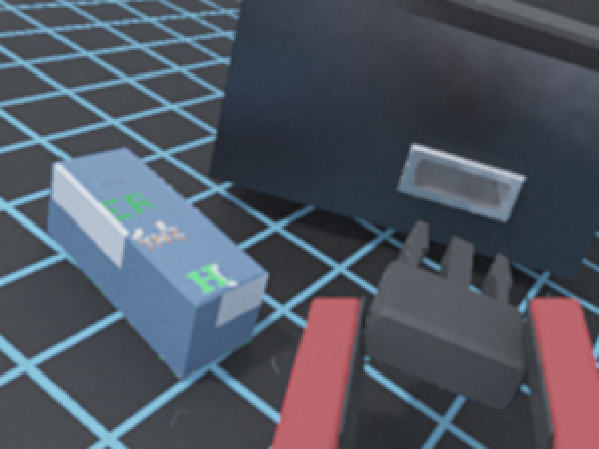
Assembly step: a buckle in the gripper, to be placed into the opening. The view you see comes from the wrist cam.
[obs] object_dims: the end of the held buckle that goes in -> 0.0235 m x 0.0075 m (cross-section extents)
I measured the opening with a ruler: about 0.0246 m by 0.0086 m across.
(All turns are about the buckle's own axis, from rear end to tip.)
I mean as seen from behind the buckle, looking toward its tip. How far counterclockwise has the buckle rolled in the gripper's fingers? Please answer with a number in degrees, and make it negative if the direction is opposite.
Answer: -22
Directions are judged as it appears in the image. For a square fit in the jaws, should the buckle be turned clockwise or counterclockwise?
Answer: counterclockwise
